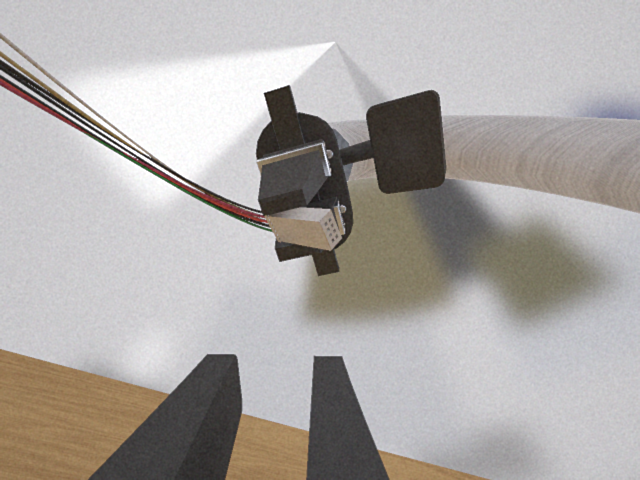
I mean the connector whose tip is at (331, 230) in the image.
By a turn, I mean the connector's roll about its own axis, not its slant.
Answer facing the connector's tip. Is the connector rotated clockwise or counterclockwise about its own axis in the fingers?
Counterclockwise
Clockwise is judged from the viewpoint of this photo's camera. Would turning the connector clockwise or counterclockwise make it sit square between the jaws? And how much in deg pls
Clockwise, 13°
